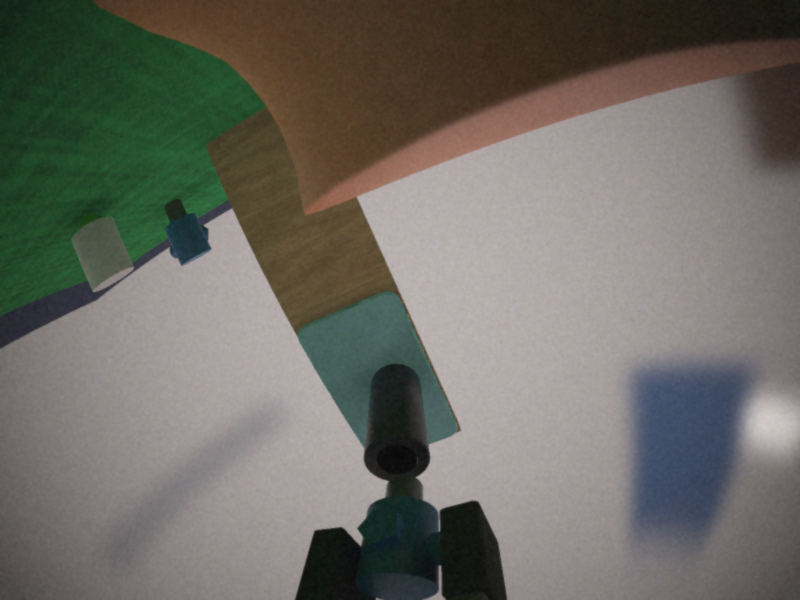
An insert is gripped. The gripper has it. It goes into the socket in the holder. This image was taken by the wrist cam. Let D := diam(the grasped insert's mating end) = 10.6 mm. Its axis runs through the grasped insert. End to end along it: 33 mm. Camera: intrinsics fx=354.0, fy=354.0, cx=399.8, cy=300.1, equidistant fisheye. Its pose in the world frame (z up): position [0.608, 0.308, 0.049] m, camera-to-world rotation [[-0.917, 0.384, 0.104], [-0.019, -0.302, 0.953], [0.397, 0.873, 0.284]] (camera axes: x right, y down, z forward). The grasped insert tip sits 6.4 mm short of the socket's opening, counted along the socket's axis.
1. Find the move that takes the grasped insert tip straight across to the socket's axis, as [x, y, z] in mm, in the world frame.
[0.4, 0.0, -4.6]

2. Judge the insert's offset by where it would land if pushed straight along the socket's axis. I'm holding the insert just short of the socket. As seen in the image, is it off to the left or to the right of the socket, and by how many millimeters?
To the right, 2.2 mm

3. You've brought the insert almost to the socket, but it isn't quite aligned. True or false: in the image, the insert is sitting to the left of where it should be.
False

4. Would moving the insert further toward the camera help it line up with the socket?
Yes

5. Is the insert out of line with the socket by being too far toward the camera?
No

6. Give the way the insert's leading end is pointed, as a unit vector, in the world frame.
[-0.11, 0.99, -0.03]

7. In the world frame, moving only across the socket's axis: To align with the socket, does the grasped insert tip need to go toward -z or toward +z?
-z

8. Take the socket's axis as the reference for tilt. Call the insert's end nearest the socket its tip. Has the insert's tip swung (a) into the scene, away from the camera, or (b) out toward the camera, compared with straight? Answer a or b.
b

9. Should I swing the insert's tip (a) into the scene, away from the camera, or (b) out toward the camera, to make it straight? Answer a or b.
a

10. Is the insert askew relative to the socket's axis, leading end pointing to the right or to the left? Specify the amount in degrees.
5 degrees right

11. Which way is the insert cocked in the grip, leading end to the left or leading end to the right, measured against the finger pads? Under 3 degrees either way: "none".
none
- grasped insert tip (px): [405, 485]
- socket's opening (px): [397, 460]
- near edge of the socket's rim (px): [396, 445]
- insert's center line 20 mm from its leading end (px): [400, 543]
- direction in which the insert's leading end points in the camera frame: [0.07, -0.37, 0.93]
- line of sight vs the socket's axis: 43 degrees
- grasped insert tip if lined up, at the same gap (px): [397, 475]
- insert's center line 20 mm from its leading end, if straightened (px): [407, 540]
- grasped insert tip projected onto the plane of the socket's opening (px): [404, 469]
